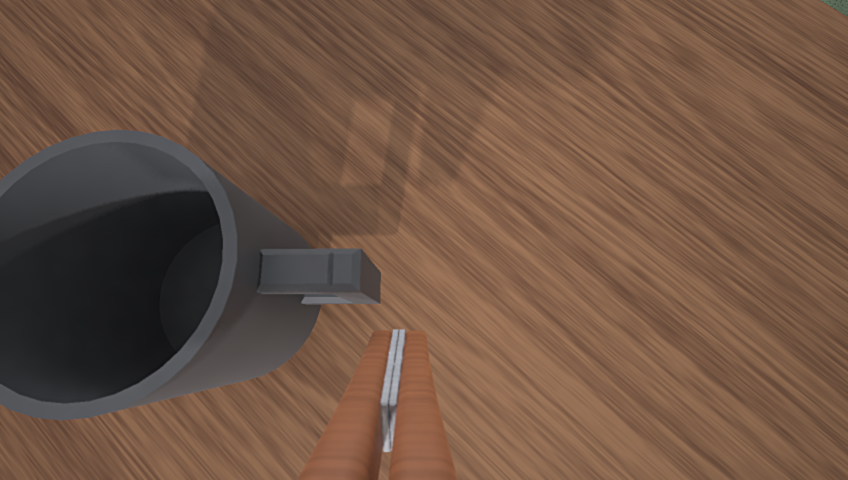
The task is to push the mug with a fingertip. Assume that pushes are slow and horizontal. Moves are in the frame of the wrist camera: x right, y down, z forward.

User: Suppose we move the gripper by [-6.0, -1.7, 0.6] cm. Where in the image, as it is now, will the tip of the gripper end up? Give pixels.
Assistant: [206, 288]

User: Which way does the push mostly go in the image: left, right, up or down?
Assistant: left

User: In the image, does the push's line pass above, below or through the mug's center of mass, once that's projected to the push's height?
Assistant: Through it

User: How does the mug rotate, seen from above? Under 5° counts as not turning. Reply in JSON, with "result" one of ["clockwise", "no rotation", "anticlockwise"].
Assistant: {"result": "no rotation"}

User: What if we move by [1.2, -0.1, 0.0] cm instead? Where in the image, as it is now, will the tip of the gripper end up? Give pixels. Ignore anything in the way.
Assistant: [439, 346]

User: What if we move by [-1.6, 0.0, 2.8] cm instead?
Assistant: [360, 328]
